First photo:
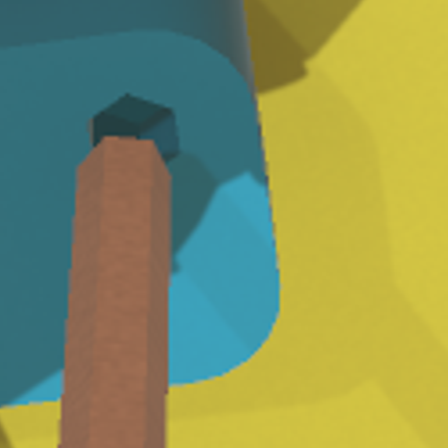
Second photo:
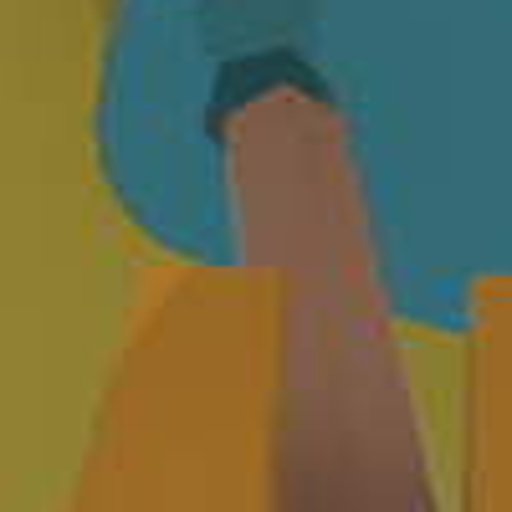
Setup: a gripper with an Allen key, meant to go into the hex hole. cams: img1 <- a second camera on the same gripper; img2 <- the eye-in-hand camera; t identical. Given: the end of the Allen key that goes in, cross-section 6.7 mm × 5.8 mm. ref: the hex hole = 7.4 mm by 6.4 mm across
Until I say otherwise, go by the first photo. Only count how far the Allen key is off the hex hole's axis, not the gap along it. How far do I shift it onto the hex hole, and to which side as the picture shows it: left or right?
1 mm to the right
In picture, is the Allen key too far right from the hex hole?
No
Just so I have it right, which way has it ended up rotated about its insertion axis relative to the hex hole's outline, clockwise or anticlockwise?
Anticlockwise
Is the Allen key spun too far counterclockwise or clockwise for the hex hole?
Counterclockwise
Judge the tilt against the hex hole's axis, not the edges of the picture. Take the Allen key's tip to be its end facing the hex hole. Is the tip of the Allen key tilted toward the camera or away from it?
toward
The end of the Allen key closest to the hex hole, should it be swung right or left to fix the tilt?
It should be swung left.
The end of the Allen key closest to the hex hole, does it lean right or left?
It leans right.
